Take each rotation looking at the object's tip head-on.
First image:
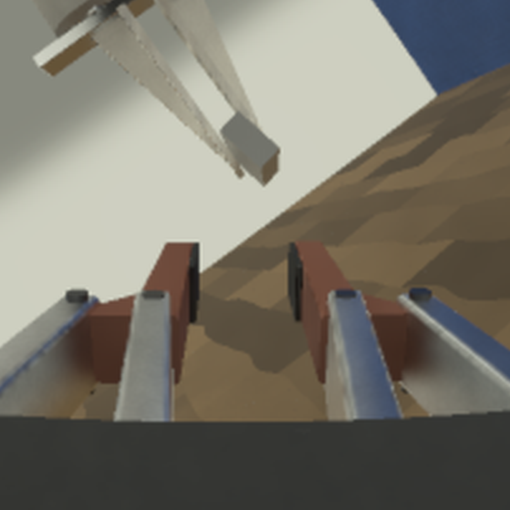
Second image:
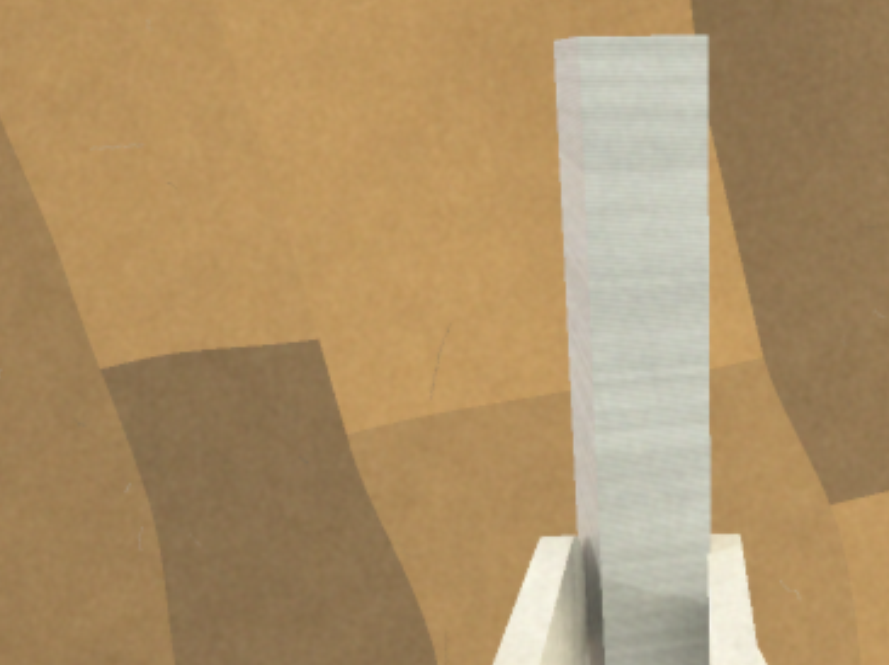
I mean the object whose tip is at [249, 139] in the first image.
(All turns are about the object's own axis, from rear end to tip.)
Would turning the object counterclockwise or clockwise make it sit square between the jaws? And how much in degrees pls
clockwise, 13°
